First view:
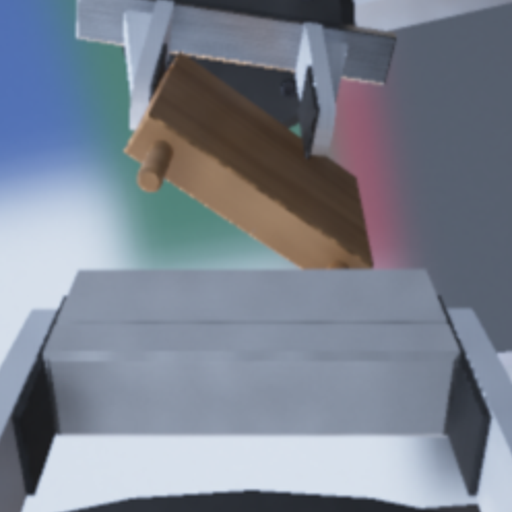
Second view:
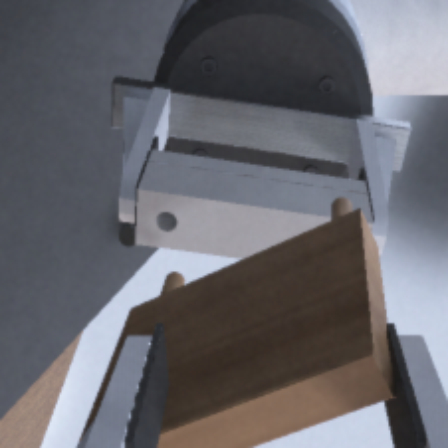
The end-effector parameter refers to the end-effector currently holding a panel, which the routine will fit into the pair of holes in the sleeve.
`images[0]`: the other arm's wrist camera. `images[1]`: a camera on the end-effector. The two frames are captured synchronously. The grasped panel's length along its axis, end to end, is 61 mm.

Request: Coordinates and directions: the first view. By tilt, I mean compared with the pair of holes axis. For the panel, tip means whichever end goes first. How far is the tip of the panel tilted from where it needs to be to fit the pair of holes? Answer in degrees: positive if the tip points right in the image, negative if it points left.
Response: -2°

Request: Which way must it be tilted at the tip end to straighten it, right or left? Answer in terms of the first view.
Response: right

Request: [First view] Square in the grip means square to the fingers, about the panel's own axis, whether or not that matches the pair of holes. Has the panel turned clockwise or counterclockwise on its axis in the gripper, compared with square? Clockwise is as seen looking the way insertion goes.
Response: counterclockwise

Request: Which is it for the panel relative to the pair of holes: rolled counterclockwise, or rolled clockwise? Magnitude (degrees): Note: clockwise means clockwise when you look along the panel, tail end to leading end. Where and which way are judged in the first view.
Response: 35° counterclockwise

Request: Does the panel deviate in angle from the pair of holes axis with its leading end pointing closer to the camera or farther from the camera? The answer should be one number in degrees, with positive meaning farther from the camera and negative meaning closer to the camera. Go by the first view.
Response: 1

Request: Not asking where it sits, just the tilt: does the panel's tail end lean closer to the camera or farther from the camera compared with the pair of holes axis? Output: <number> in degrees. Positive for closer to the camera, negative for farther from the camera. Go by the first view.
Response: 1

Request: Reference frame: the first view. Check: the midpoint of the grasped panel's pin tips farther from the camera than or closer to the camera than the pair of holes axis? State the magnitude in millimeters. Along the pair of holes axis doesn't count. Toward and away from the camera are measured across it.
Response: 4.4 mm closer

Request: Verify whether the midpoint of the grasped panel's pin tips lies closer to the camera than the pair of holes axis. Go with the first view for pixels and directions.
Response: yes
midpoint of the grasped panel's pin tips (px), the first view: (249, 246)
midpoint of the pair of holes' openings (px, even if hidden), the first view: (251, 308)
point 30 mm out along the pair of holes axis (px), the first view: (251, 230)
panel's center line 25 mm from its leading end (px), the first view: (255, 190)
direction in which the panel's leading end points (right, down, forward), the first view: [-0.04, 0.53, -0.85]
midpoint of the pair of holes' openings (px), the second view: (253, 234)
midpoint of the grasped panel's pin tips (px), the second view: (255, 243)
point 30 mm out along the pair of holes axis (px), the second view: (247, 305)
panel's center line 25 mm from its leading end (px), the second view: (245, 305)
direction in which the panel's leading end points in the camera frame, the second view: [0.04, -0.60, 0.80]
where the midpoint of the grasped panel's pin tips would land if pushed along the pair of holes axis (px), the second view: (257, 216)
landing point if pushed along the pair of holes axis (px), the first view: (249, 282)
